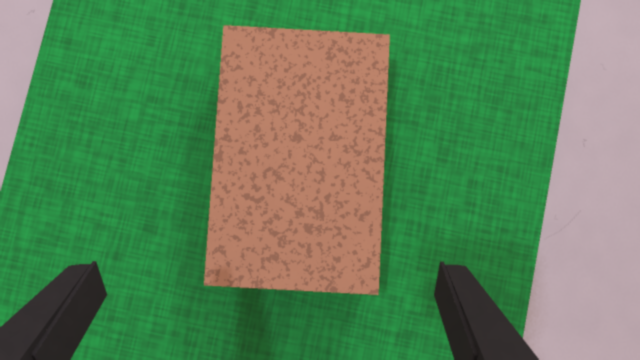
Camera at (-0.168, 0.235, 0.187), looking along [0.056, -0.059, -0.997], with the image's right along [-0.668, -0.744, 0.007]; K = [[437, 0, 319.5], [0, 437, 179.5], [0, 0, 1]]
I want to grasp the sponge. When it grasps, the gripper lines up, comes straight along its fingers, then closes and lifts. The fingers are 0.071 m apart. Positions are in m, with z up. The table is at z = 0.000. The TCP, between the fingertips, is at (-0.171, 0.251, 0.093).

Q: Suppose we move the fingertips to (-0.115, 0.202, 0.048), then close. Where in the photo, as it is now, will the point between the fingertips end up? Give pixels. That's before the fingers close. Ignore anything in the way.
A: (286, 28)

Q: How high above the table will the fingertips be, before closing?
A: 0.048 m

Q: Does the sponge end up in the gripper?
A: No
